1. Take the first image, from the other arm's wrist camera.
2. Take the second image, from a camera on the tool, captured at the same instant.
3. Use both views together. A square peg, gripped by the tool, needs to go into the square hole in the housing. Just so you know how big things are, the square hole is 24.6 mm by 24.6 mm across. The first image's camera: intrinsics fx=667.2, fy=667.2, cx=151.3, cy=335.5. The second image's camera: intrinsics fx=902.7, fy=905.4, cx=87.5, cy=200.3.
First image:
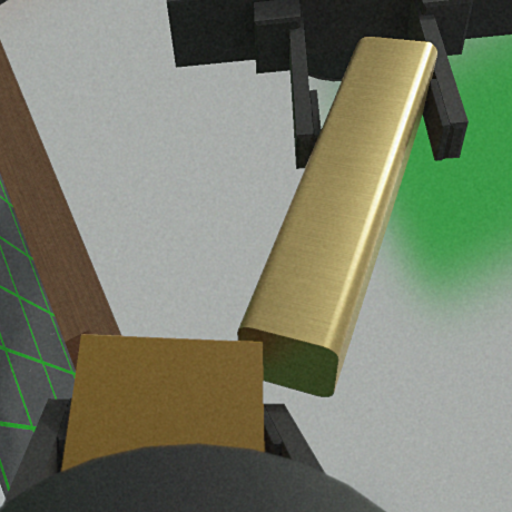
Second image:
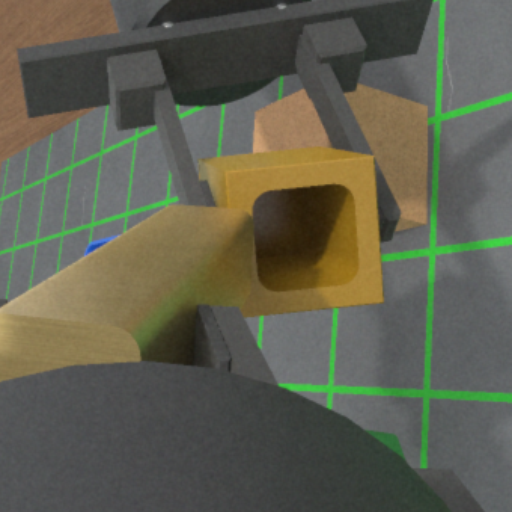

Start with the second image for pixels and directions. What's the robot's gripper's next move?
Tilt the square peg's back end 19 deg to the right, pivoting on its tip. Roll it 8 deg anticlockwise, as seen from its back end. Move the square peg 25 mm to the right and 3 mm toward the top of the picture. Then slide it straight in.
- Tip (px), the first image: (286, 363)
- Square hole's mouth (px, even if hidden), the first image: (172, 377)
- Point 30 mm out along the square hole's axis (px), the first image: (178, 267)
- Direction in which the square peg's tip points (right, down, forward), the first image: [-0.39, 0.80, -0.45]
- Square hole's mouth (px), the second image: (305, 238)
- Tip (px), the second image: (204, 253)
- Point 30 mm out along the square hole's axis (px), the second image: (343, 259)
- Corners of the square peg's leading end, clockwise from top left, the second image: (160, 203), (254, 210), (250, 304), (157, 295)
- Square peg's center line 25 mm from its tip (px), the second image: (182, 276)
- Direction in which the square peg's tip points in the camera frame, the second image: [0.31, -0.13, 0.94]
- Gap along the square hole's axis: 5 mm
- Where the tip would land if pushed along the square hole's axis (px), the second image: (201, 250)
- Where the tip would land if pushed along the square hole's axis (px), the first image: (287, 383)
